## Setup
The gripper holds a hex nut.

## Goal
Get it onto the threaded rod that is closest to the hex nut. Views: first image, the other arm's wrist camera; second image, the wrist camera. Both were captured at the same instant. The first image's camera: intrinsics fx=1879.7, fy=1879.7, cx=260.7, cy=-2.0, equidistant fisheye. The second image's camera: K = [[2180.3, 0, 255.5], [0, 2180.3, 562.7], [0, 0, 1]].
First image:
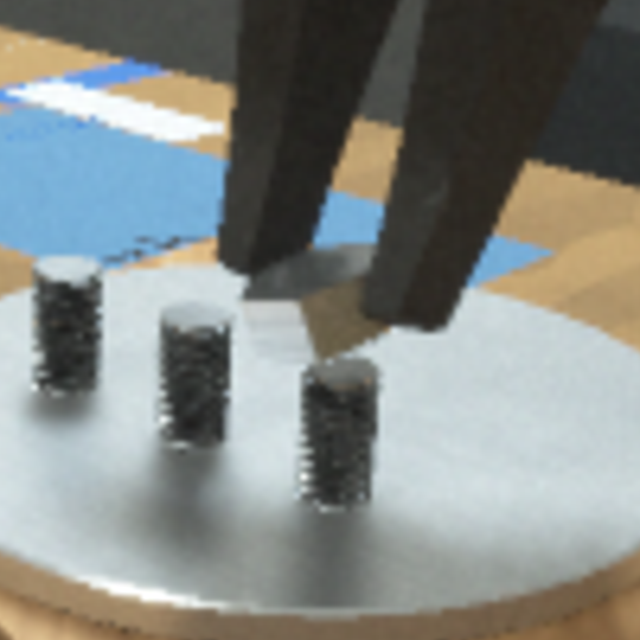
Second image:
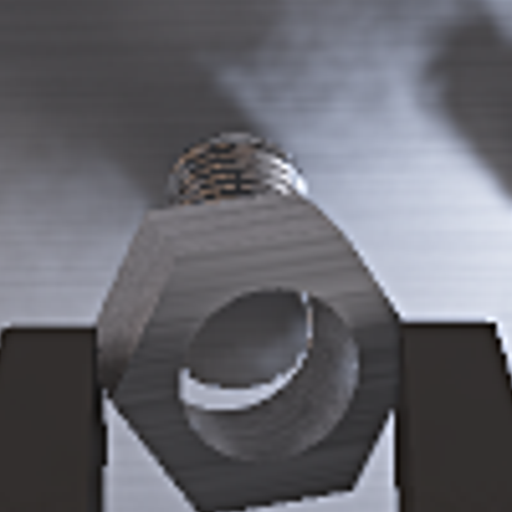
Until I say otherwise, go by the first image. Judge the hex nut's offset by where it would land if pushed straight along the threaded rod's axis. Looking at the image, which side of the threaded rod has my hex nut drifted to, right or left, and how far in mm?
Left, 2 mm

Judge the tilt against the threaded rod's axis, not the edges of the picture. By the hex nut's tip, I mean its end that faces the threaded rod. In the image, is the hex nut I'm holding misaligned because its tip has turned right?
Yes

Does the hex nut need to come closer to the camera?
No.

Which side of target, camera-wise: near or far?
Near.

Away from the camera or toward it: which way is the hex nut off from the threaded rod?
toward
